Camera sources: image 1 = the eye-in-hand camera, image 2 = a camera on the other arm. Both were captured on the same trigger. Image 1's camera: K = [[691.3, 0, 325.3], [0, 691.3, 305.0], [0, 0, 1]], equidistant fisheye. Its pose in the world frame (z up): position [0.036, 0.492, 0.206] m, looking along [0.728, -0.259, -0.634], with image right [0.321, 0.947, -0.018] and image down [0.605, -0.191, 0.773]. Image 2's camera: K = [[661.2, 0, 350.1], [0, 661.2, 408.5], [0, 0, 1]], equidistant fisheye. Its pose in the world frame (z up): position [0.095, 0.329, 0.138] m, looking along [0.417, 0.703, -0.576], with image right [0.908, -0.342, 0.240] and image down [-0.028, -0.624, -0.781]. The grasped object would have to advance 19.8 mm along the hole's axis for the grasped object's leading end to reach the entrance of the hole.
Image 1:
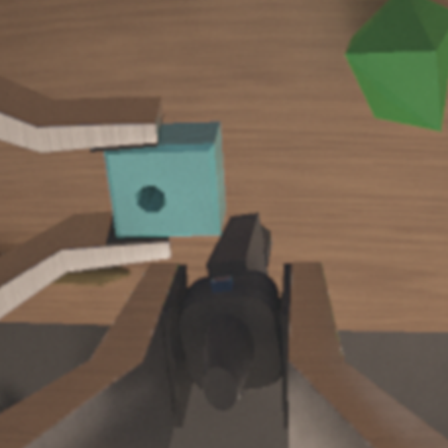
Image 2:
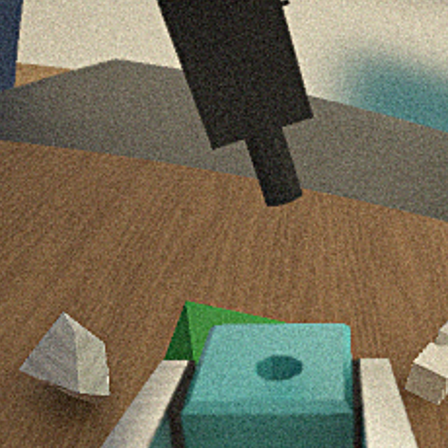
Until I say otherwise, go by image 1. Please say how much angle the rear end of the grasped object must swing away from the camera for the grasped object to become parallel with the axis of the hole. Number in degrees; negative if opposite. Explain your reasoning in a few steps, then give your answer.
Leading end at [256, 238]
50 mm back along its center line: [234, 327]
If it were straight, that would be at [240, 396]
The difference has a component of 58.3 px nearer to the camera
At about 4.61 px/mm, that's 58.3 / 4.61 = 12.6 mm
Its rear end leans asin(12.6 / 50) = 15° that way, so its leading end points further from the camera
Answer: 15
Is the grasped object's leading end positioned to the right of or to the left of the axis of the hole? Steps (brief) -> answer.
Leading end at [256, 238], hole at [150, 199]
Gap along the axis ≈ 19.8 mm
Pushed straight in, it lands at [260, 196]
Its miss has a component of 106.3 px to the right
Scale that way ≈ 3.98 px/mm
Offset = 106.3 / 3.98 = 26.7 mm
Answer: Right
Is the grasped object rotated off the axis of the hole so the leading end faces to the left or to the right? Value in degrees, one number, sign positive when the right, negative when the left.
5
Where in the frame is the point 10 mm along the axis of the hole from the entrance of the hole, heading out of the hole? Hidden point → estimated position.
[143, 219]
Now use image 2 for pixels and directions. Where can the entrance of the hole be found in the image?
[278, 367]
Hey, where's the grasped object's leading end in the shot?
[284, 199]
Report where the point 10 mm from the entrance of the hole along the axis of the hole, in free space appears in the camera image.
[275, 311]
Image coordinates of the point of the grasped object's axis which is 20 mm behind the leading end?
[251, 98]
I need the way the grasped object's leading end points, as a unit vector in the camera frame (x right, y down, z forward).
[0.26, 0.79, 0.55]
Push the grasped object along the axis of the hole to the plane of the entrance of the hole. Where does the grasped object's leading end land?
[288, 295]
